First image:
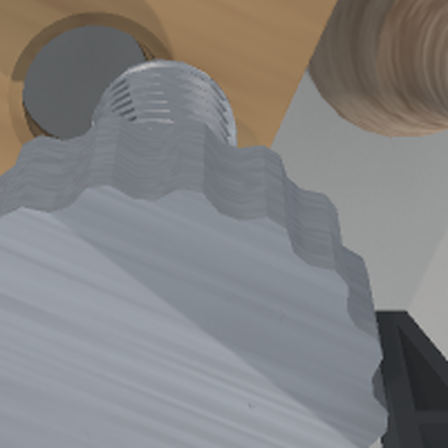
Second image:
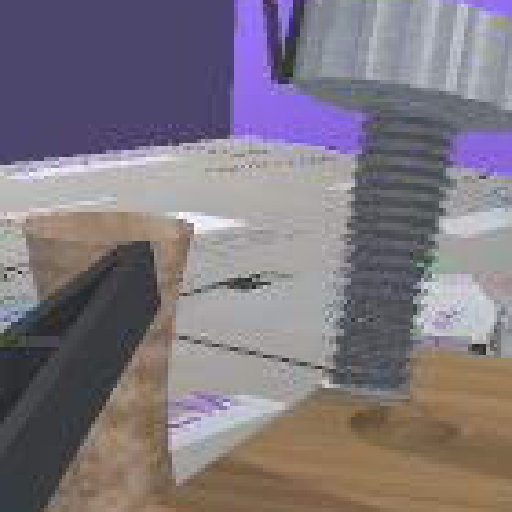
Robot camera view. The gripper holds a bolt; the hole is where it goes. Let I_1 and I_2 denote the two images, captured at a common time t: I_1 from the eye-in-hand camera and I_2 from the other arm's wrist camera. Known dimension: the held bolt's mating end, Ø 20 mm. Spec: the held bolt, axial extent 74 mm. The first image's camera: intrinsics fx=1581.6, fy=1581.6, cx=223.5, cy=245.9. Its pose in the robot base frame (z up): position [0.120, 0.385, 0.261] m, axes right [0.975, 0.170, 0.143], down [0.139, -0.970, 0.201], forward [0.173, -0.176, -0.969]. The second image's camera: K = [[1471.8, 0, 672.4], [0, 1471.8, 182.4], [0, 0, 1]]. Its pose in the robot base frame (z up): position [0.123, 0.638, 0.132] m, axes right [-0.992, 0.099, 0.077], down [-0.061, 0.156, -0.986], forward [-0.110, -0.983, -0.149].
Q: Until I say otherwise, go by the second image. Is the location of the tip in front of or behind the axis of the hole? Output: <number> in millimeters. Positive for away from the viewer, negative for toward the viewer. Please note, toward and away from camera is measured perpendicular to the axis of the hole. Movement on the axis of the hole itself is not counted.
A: +2

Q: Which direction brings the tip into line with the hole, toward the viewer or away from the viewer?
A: toward

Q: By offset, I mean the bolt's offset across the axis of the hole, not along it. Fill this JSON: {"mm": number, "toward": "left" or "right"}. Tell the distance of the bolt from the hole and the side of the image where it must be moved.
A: {"mm": 9, "toward": "right"}

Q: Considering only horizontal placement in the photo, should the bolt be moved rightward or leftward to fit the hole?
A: It should be moved rightward.

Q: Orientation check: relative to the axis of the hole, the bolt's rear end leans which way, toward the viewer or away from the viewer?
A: away

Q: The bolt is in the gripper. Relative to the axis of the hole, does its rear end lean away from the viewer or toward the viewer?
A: away

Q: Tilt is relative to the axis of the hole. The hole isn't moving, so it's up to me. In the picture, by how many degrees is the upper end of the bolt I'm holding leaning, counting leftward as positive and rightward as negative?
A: -6°
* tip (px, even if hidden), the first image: (164, 124)
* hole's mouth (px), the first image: (96, 100)
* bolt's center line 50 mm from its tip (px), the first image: (149, 295)
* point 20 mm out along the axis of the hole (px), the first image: (106, 117)
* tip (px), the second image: (365, 395)
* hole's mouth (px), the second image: (413, 423)
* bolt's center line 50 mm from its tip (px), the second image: (407, 140)
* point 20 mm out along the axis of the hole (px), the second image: (418, 322)
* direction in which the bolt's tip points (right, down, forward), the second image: [-0.14, 0.98, -0.13]
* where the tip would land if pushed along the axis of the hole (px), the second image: (363, 419)
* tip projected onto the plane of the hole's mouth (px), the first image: (161, 120)

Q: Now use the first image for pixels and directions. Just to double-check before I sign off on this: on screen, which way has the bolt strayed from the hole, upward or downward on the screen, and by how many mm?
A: Downward, 3 mm

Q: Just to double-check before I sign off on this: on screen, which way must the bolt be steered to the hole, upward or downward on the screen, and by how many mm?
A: Upward, 3 mm
